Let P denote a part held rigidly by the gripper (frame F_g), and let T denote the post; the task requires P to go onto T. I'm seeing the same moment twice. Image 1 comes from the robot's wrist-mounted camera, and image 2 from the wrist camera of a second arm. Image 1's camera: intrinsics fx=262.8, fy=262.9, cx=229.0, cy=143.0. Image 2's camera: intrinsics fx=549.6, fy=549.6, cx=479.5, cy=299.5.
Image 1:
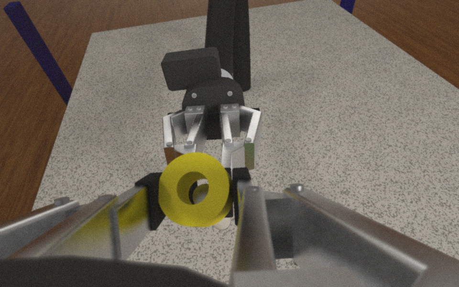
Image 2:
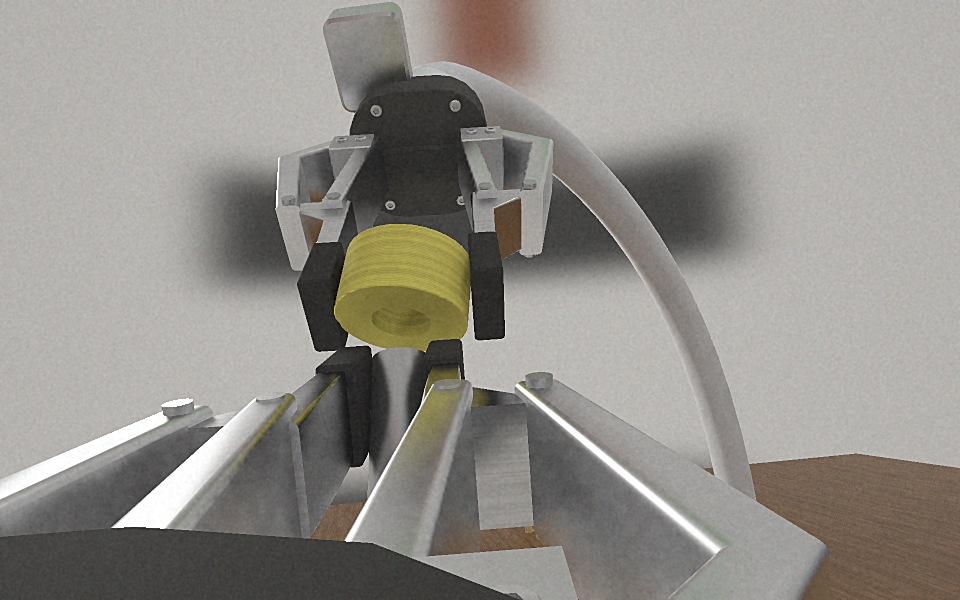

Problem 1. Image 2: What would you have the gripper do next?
Tilt the part's tail end 7° left, pivoting on its leading end. Move the part 0.6 mm to the near side. Then push it straight on.
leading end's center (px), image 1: (202,193)
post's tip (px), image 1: (205,196)
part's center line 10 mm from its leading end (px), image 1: (197,190)
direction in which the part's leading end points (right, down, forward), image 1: [0.16, 0.32, 0.93]
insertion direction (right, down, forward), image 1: [0.04, 0.37, 0.93]
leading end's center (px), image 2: (401,322)
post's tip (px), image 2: (401,359)
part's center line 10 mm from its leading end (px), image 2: (406,290)
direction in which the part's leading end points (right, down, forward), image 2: [-0.05, 0.85, -0.53]
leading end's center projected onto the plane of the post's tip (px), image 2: (401,360)
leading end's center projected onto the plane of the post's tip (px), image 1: (205,197)
